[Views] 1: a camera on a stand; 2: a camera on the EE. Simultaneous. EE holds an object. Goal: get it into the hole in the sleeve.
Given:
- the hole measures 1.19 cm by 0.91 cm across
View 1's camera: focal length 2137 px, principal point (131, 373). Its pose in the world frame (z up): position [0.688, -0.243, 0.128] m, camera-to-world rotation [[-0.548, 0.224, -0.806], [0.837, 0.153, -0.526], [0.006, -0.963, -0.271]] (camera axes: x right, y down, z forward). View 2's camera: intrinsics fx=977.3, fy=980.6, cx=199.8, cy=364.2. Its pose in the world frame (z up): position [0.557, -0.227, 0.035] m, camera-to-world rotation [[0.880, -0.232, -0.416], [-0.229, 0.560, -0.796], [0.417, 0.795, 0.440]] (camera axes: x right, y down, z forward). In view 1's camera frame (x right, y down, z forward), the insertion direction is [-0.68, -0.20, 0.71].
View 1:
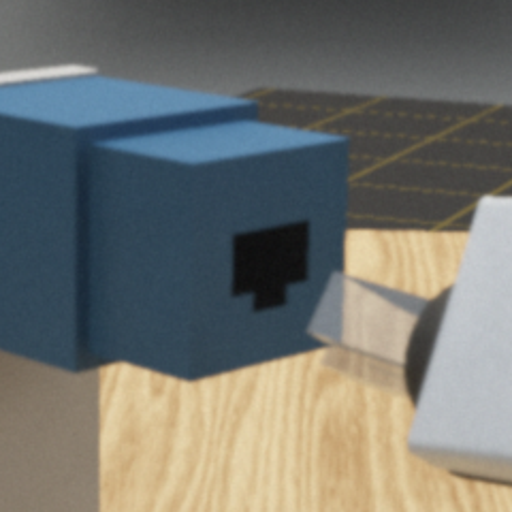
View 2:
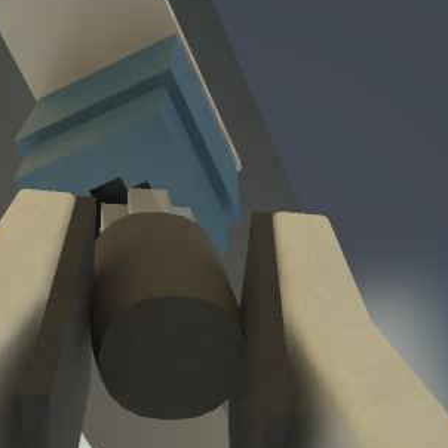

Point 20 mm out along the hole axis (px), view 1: (414, 290)
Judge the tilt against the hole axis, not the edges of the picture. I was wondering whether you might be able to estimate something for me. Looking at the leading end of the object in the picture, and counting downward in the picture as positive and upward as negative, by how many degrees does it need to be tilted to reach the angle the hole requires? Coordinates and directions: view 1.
+2°
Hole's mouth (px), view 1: (271, 258)
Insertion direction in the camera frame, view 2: [0.01, -0.49, 0.87]
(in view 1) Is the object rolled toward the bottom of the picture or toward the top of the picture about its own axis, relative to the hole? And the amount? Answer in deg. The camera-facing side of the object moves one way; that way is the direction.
Up, 30 deg
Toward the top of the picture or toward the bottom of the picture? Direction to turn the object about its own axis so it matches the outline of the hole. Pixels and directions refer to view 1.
Down
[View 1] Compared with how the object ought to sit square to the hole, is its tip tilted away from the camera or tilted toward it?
Away from the camera
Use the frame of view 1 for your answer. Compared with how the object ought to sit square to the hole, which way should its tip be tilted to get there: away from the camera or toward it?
Toward it
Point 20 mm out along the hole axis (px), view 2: (110, 270)
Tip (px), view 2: (144, 229)
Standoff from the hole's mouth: 17.9 mm
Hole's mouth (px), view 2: (121, 216)
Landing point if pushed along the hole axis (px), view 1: (230, 290)
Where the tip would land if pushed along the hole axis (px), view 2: (151, 184)
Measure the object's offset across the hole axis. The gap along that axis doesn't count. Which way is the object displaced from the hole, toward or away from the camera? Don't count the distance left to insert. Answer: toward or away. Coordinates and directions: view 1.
toward
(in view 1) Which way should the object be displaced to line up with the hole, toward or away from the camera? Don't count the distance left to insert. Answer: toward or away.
away
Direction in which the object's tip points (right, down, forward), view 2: [-0.12, -0.43, 0.89]
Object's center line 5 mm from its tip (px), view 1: (390, 332)
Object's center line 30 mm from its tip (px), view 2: (164, 318)
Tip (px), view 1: (356, 322)
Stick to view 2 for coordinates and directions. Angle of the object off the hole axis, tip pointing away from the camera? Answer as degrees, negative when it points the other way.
5
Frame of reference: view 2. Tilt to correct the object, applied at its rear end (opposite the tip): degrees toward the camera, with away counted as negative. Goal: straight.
-5°
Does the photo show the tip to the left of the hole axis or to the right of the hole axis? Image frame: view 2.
Right
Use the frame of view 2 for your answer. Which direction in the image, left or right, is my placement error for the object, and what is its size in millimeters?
Right, 3.4 mm
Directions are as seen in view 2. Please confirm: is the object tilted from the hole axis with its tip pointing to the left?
Yes
